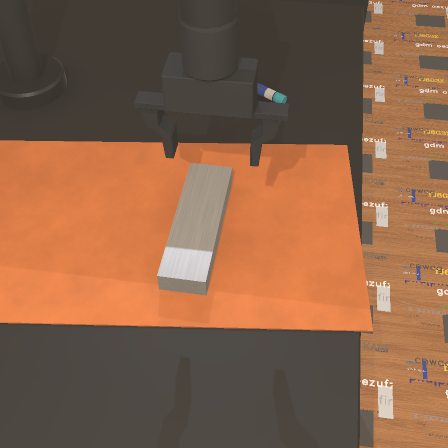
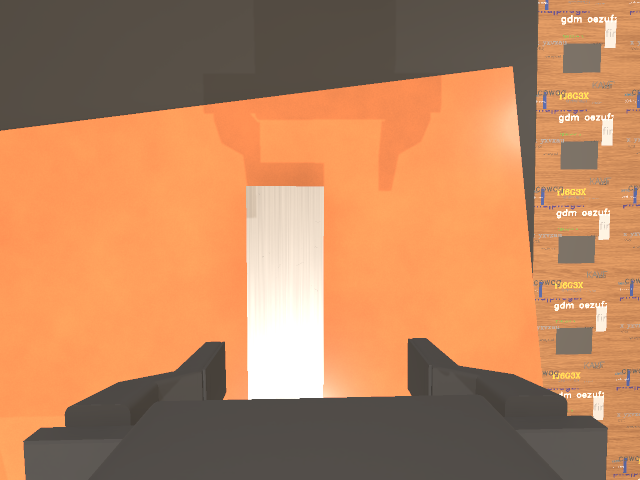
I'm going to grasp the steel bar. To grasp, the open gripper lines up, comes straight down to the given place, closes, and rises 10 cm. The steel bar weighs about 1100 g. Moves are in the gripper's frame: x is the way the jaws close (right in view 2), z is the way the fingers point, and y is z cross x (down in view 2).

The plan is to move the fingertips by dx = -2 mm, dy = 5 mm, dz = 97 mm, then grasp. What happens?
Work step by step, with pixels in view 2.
Open fingertips: (259, 312) and (364, 310)
Their height above the table: 5 mm
Way in: a finger hits the steel bar at (255, 334).
Answer: A finger hits the steel bar on the way in.
